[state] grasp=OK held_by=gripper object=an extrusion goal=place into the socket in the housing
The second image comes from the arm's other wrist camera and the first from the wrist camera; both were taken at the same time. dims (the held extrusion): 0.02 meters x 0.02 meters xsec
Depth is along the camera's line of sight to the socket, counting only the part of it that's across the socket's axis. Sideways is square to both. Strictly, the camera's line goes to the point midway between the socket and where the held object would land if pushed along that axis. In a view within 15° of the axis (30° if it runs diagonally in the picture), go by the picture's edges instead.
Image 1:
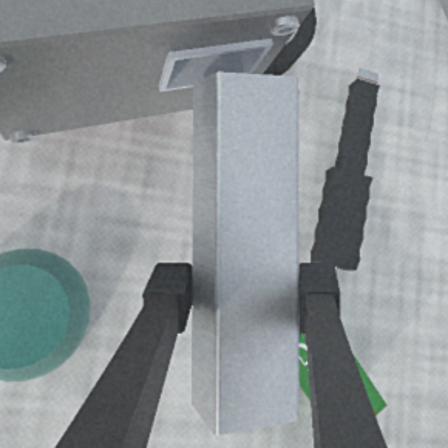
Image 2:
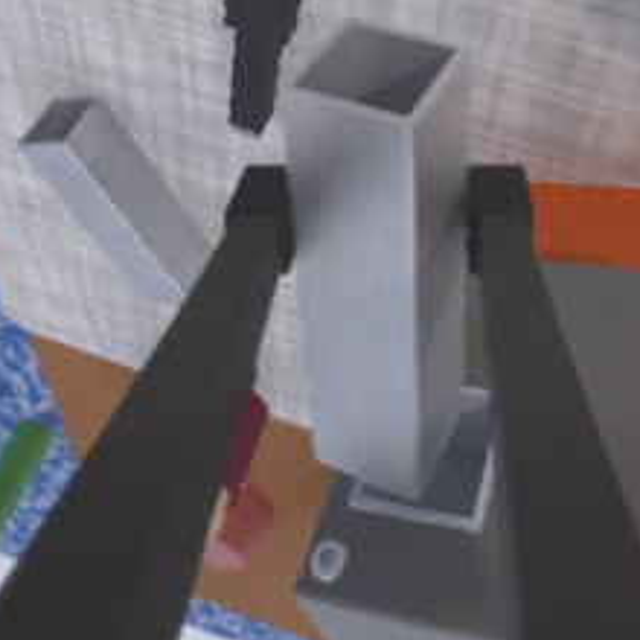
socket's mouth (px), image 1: [213, 69]
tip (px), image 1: [244, 80]
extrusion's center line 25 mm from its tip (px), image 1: [244, 186]
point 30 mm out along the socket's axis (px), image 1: [242, 194]
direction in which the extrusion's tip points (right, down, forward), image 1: [0.00, -1.00, 0.04]
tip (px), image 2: [390, 430]
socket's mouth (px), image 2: [431, 446]
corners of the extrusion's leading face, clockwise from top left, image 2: [365, 366], [465, 404], [419, 503], [311, 458]
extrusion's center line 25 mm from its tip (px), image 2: [386, 331]
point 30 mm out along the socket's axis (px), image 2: [385, 350]
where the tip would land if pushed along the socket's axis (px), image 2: [396, 441]
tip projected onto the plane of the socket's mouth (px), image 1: [240, 65]
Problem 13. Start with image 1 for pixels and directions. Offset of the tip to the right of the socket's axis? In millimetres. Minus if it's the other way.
6.4
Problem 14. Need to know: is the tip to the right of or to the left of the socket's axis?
right
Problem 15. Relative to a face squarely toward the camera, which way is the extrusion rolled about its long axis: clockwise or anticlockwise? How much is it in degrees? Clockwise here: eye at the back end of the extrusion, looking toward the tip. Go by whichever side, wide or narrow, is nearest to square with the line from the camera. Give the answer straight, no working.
20 deg clockwise
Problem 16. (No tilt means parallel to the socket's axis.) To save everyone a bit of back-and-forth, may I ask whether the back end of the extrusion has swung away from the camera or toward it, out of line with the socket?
Away
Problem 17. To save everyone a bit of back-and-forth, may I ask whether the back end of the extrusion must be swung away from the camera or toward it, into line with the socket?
Toward
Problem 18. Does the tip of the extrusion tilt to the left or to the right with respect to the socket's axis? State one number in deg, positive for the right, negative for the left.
14
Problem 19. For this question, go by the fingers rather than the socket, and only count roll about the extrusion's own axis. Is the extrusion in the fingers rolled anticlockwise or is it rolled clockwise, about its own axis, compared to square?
clockwise
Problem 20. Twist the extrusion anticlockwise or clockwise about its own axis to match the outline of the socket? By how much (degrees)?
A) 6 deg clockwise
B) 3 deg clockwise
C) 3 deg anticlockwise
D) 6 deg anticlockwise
D
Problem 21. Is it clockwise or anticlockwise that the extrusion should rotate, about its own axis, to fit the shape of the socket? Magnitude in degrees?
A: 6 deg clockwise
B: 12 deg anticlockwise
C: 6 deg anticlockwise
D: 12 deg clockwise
C
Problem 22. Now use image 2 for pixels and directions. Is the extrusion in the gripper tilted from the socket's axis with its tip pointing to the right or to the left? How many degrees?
15 deg left
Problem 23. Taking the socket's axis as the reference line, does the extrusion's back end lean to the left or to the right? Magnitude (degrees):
15 deg right
